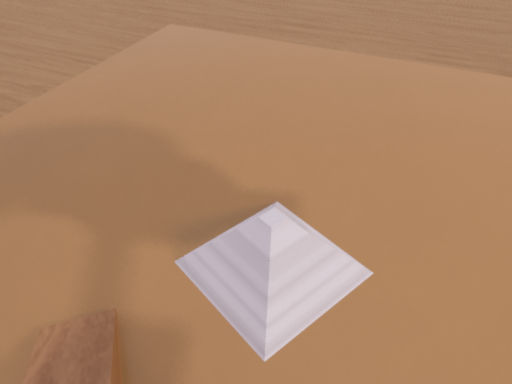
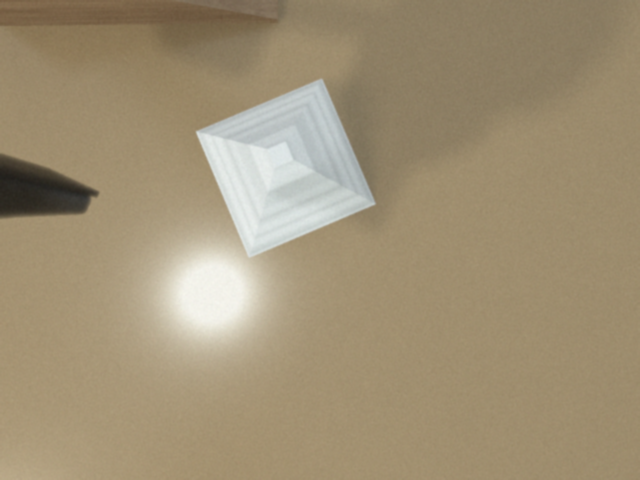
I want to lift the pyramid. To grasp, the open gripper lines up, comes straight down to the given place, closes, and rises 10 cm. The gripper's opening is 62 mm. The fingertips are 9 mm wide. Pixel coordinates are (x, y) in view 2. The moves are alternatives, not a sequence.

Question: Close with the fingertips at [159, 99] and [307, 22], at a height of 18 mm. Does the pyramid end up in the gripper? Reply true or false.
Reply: false

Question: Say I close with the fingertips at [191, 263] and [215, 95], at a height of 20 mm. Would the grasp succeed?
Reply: No.

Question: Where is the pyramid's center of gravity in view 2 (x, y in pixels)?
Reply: [284, 164]
